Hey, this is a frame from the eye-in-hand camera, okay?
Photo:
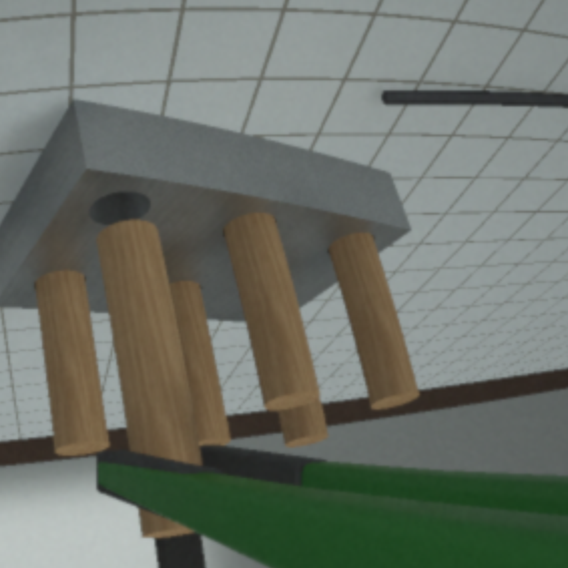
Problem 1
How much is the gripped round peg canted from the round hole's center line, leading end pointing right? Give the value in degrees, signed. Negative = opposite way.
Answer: 0

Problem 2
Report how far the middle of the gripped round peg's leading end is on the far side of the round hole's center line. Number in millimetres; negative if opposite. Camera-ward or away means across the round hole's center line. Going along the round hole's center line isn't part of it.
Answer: -3.9

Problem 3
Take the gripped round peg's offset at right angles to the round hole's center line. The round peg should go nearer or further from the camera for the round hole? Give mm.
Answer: Further, 3.9 mm.
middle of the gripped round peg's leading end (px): [127, 236]
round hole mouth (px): [119, 208]
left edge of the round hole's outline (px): [89, 214]
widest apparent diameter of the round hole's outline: 62 px
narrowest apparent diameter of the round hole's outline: 33 px
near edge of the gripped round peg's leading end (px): [124, 221]
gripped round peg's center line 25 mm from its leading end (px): [146, 338]
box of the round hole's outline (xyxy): [88, 191, 150, 225]
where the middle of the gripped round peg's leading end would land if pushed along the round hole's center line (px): [119, 200]
